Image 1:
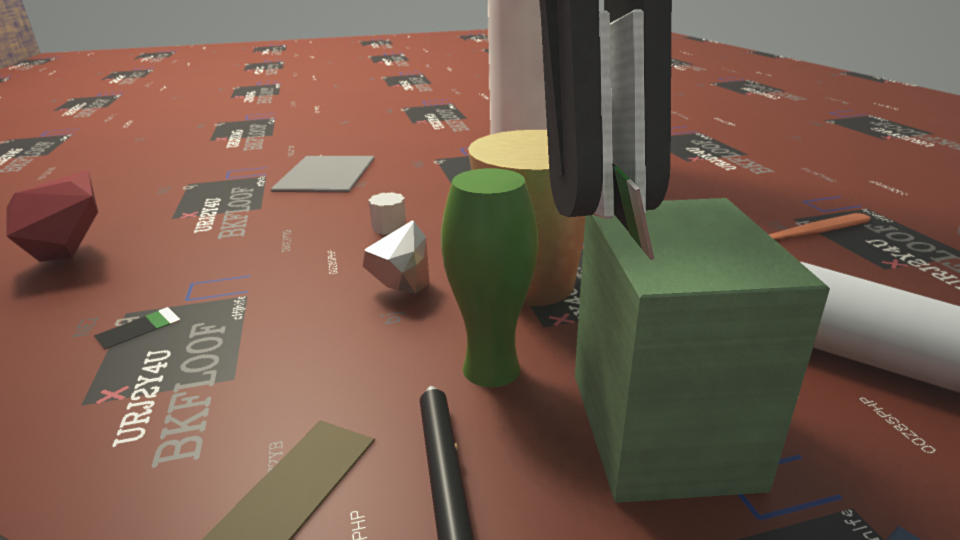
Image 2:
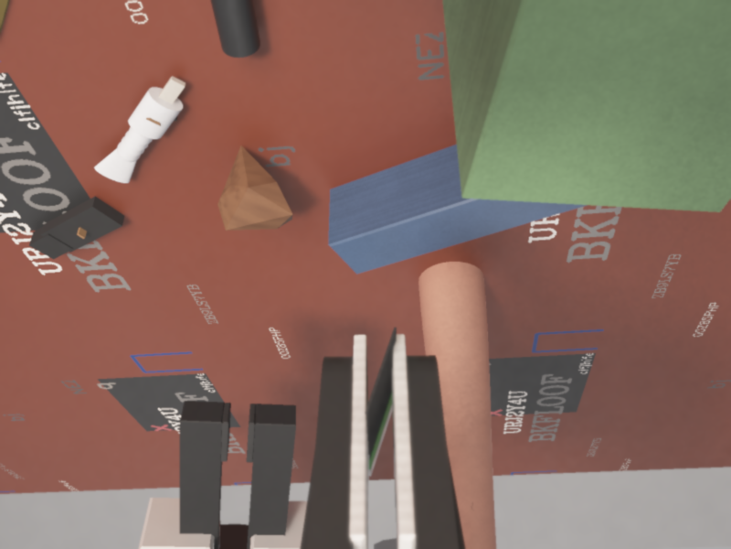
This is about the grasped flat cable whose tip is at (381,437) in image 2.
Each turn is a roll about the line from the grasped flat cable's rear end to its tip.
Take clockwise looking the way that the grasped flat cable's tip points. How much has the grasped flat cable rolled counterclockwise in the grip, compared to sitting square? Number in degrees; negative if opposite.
-18
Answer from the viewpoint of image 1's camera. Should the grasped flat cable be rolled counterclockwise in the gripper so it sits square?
No
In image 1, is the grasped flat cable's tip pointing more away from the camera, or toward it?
Toward
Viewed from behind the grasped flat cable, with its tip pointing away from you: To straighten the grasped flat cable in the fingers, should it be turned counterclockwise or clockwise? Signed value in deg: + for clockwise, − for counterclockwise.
-18
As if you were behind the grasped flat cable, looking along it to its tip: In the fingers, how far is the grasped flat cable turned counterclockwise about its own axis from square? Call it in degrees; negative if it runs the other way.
-18
